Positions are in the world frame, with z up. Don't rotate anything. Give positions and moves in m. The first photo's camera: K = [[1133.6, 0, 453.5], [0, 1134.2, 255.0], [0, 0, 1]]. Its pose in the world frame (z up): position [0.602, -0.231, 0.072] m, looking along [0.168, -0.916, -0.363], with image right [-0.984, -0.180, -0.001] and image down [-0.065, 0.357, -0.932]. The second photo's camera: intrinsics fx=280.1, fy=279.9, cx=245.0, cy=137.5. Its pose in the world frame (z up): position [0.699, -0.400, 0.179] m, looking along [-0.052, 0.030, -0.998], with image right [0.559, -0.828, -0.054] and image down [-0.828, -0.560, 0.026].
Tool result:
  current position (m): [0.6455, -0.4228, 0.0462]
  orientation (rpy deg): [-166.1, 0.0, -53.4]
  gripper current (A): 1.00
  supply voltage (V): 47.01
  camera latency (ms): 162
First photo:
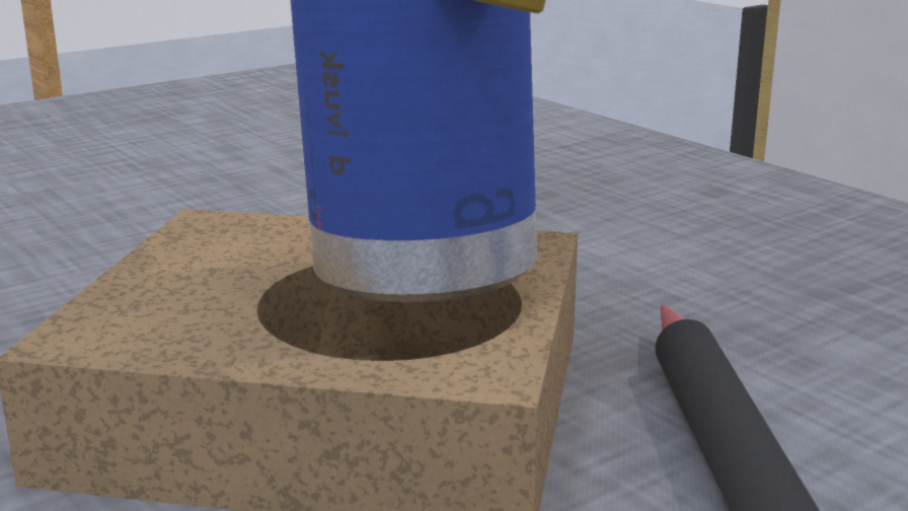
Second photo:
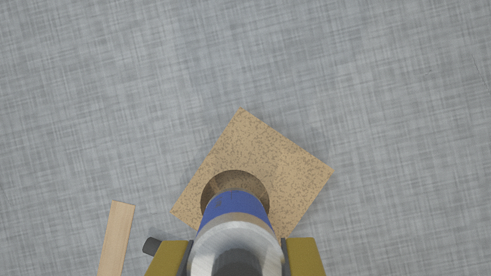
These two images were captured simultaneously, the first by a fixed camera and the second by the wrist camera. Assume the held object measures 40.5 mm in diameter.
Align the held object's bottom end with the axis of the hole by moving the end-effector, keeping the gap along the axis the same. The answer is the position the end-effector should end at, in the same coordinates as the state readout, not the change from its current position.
[0.6513, -0.4184, 0.0462]
